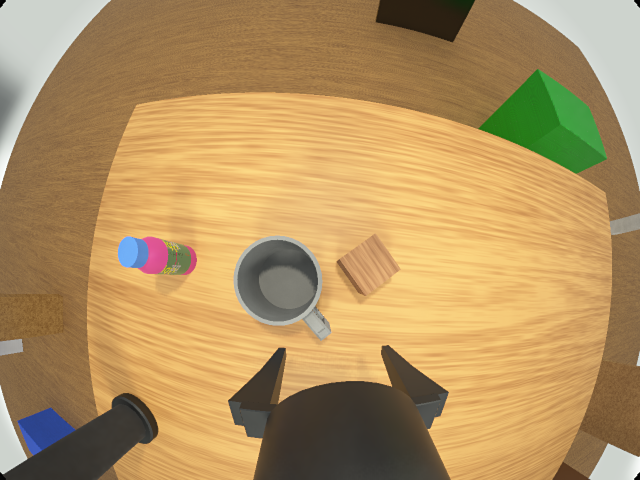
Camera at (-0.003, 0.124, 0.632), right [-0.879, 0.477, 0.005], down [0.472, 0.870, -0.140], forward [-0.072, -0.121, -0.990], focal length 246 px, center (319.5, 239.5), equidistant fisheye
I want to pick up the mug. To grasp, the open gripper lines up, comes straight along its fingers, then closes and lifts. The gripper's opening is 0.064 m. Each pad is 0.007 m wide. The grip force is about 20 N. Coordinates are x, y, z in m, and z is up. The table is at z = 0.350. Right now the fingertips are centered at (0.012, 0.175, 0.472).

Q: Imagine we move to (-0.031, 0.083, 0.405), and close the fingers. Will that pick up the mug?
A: No

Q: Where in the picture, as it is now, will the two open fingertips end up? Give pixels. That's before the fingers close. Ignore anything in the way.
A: (289, 222) and (356, 222)
